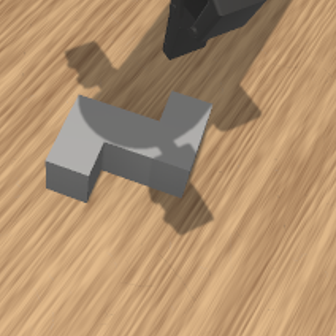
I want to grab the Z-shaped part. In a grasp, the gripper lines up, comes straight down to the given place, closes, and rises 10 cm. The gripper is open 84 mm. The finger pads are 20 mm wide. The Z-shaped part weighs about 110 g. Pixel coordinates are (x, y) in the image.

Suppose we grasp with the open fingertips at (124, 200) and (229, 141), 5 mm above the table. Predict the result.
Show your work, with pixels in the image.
Way in: clear.
The fingers overlap it by 28 mm from their tips.
They meet a corner or a slope.
That's too steep for friction to hold.
Answer: It slips out as the fingers close.
